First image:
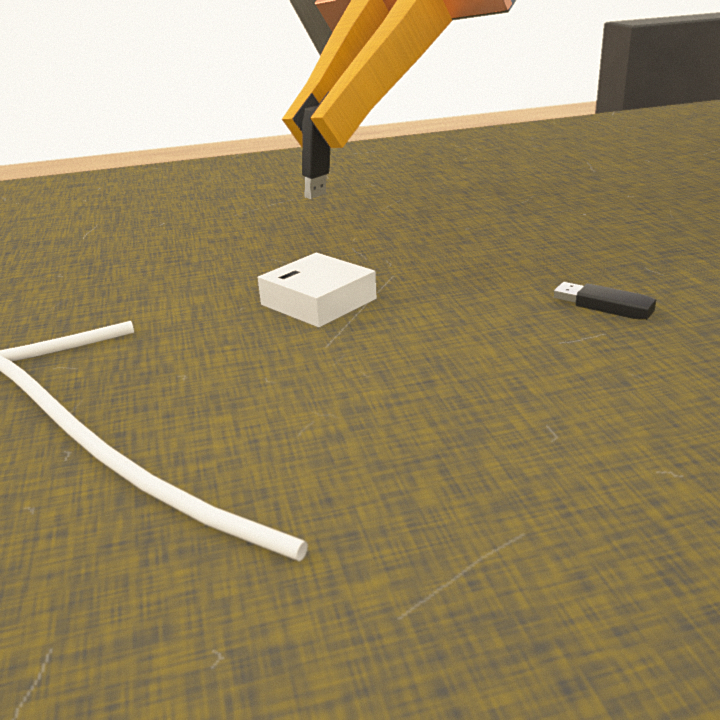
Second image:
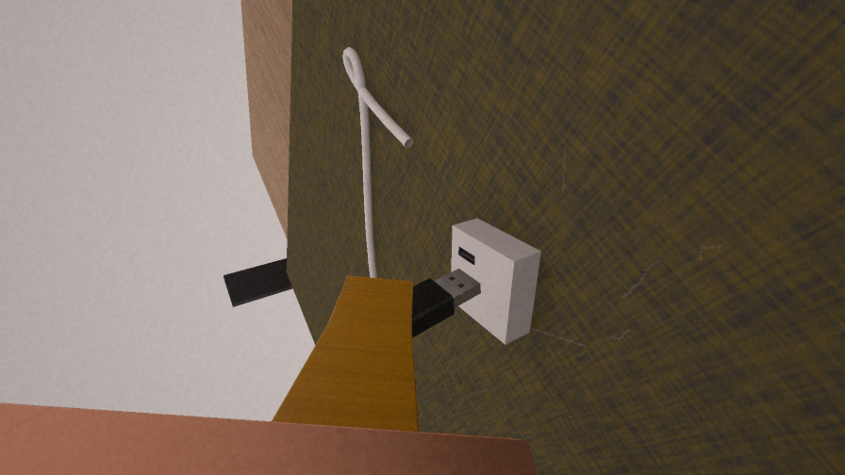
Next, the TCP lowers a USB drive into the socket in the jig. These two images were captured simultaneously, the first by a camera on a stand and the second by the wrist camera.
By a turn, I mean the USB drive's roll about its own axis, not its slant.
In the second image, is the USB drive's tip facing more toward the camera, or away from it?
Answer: Away
